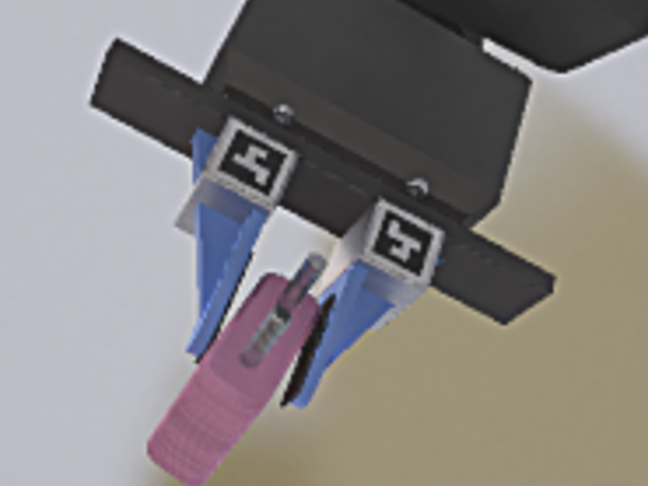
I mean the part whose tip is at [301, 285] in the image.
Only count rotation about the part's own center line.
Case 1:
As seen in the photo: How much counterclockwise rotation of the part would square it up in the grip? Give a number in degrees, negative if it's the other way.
11
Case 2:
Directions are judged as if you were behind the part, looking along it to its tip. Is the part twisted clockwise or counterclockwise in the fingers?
counterclockwise
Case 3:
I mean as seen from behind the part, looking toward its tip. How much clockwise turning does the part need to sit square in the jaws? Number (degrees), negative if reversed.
11
